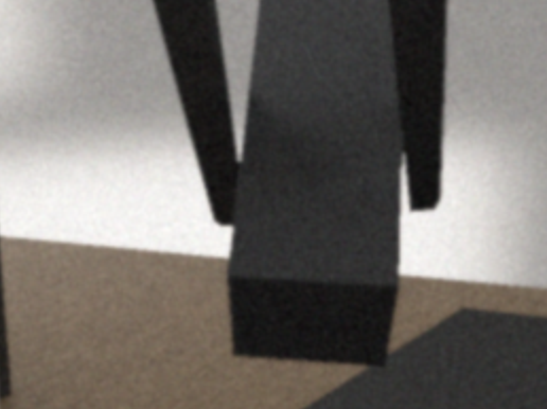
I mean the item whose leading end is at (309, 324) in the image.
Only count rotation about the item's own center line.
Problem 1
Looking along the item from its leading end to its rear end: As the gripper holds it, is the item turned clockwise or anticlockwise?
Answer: Clockwise
